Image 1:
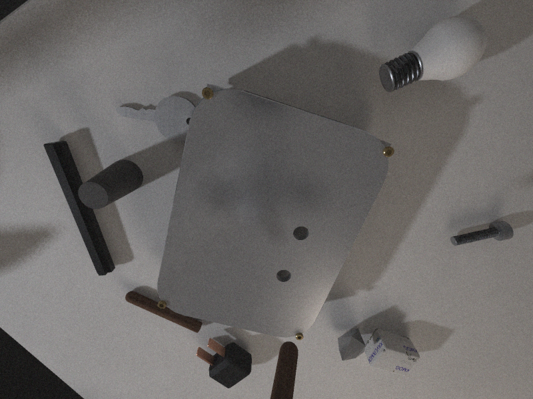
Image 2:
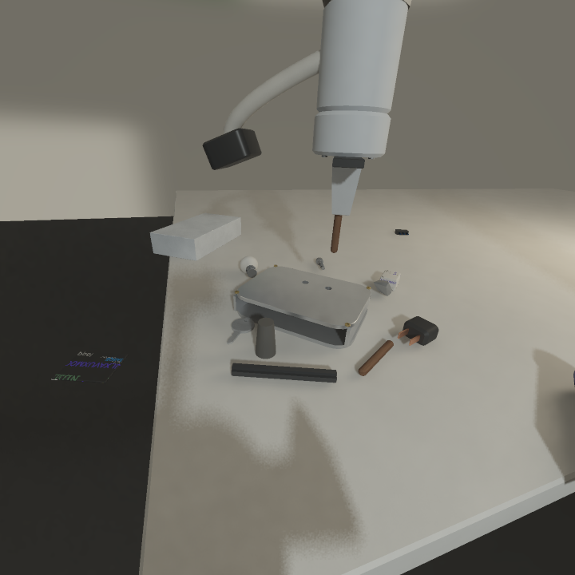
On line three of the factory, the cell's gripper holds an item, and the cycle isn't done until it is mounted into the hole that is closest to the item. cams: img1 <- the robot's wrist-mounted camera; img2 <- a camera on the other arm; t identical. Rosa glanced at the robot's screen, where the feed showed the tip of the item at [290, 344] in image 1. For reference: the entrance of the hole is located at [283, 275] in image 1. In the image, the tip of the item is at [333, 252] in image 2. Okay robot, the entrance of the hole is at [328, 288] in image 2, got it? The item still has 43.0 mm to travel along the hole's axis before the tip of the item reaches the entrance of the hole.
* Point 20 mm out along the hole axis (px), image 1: [286, 301]
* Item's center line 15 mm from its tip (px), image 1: [284, 379]
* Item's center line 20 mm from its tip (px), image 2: [335, 235]
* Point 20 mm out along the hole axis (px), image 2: [330, 272]
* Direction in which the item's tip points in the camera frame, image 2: [-0.01, 0.77, 0.64]
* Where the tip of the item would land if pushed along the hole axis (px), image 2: [329, 288]
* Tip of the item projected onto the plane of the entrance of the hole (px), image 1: [283, 277]
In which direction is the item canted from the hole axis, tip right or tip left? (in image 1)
Right
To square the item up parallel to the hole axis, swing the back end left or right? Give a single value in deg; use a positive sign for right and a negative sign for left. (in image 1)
13
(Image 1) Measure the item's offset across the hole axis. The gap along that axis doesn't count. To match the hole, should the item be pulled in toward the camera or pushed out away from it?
Pulled in
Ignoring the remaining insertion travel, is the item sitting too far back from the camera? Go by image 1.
Yes.
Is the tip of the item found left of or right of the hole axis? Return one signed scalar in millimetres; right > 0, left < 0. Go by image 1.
-0.2
